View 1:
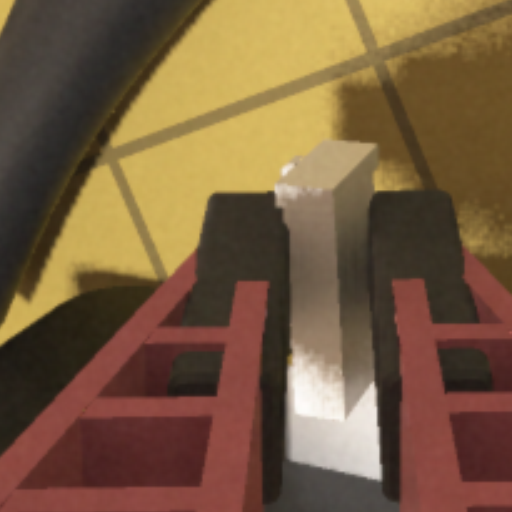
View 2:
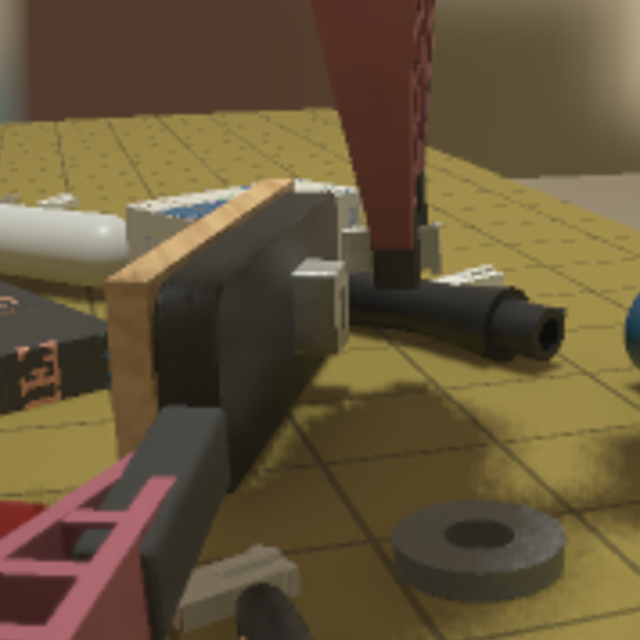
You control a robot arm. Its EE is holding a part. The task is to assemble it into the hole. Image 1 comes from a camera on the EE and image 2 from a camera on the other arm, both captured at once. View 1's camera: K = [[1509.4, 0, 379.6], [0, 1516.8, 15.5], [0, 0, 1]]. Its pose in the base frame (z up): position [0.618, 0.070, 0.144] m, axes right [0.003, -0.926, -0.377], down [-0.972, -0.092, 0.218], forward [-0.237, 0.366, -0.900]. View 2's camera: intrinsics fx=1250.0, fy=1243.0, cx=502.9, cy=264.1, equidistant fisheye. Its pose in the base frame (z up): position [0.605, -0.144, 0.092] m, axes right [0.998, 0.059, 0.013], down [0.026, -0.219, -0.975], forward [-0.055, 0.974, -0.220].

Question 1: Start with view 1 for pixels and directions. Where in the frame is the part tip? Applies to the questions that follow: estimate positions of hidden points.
[340, 393]
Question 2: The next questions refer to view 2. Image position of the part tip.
[343, 250]
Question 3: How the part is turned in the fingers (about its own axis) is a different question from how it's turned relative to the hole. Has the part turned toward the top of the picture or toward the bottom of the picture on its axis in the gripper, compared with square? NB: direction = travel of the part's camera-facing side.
Up
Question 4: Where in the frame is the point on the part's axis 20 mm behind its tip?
[434, 247]
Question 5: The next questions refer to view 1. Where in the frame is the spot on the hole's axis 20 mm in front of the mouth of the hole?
[392, 133]
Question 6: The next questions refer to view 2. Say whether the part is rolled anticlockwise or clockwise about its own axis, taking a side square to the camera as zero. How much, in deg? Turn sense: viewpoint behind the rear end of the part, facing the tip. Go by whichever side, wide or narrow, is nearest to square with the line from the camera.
Unclear from this view: probably between 9° clockwise and 32° anticlockwise. A closer look or another angle would help.
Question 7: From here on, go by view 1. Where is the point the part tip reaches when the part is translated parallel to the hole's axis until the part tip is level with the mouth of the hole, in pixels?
[340, 397]
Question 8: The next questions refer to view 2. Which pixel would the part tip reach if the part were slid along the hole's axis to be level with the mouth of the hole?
[341, 250]
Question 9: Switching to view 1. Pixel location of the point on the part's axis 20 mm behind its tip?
[328, 177]
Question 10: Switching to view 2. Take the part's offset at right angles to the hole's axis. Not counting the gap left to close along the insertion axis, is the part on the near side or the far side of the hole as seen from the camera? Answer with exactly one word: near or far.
near
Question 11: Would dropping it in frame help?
Yes
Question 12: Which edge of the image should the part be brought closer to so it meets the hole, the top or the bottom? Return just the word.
bottom
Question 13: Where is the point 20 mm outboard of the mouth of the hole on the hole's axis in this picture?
[432, 310]
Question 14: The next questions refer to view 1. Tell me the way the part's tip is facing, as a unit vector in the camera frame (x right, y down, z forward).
[0.04, 0.96, 0.27]
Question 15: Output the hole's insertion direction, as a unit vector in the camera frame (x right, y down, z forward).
[0.00, 0.97, 0.24]
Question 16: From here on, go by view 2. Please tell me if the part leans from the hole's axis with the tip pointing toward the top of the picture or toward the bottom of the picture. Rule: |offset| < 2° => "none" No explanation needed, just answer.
Down
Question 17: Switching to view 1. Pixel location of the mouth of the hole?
[391, 335]
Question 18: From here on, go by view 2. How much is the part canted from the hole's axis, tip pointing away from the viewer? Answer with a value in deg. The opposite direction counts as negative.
-1
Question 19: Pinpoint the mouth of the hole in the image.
[342, 307]
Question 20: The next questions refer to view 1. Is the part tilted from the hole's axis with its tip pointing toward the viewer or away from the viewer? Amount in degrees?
Away, 2°
